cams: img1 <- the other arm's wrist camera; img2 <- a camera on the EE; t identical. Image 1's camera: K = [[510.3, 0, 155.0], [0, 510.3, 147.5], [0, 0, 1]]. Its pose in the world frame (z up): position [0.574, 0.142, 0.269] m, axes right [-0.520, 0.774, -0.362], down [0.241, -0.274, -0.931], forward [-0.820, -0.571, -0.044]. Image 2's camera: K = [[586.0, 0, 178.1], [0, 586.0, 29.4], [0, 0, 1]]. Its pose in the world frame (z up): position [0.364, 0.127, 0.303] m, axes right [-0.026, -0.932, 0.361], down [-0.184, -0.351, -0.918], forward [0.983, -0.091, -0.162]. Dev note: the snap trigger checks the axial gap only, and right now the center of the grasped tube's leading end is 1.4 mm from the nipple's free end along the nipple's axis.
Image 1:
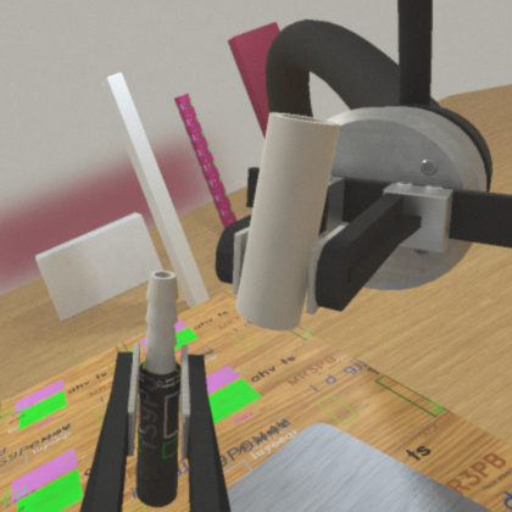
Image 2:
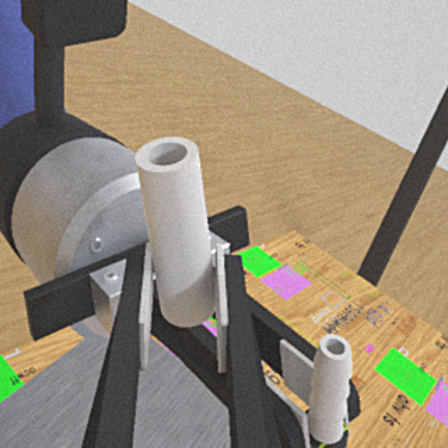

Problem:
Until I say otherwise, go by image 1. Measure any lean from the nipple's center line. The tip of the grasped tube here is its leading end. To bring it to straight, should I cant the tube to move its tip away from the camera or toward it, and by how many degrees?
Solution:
Tip toward the camera, 3°
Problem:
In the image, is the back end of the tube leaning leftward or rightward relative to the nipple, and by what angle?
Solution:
Rightward, 7°
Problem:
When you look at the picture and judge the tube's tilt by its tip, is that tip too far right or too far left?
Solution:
The tip is too far left.
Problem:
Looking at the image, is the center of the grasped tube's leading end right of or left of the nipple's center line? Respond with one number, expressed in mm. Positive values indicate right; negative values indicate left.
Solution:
24
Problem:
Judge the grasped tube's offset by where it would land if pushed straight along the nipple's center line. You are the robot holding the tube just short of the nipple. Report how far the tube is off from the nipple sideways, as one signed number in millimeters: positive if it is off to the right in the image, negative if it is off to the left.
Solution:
+24 mm
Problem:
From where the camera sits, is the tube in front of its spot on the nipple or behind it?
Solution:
in front
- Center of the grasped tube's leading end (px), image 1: (267, 314)
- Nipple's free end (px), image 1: (163, 274)
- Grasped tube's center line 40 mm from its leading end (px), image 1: (303, 121)
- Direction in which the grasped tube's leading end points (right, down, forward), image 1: [-0.13, 0.98, 0.17]
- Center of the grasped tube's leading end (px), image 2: (189, 304)
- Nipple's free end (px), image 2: (335, 346)
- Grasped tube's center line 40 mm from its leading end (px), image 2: (167, 156)
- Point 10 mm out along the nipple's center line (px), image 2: (340, 311)
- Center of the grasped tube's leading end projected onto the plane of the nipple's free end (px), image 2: (189, 309)
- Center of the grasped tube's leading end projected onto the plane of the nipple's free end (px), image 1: (267, 321)
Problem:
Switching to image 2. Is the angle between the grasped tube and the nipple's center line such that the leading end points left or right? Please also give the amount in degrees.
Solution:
Right, 7 degrees
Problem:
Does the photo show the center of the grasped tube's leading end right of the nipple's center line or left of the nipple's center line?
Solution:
Left
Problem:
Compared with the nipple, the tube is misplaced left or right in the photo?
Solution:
Left
